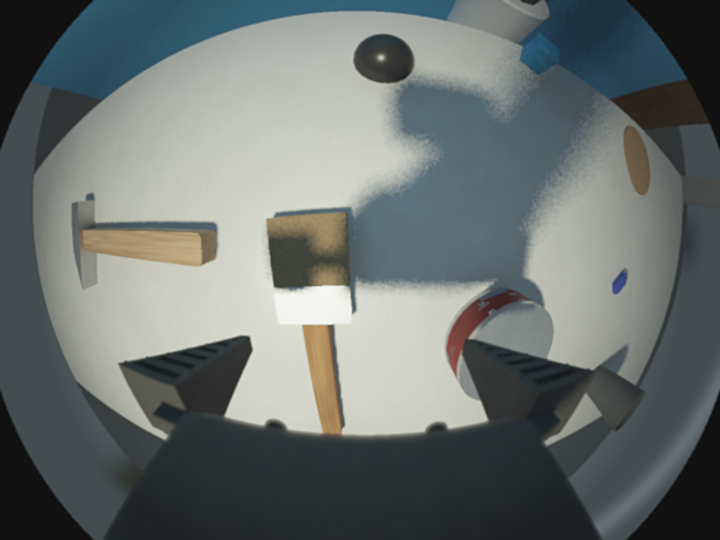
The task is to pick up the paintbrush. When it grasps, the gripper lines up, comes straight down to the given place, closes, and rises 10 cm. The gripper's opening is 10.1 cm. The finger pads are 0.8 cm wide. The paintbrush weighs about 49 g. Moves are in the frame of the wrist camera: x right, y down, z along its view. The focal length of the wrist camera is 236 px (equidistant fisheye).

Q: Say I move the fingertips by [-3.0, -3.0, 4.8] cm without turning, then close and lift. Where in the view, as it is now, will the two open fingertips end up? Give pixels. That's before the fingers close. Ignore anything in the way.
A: [241, 276] and [389, 279]

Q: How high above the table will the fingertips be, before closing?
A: 0.8 cm

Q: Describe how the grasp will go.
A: It's held firmly, and lifts cleanly.

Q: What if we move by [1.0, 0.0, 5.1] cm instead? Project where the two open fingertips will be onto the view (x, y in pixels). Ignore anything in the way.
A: [298, 322] and [446, 323]

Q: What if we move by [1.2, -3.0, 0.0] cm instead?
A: [271, 281] and [487, 284]

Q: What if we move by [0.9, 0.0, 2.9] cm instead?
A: [286, 329] and [456, 330]

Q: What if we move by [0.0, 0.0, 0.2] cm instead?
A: [254, 342] and [462, 345]
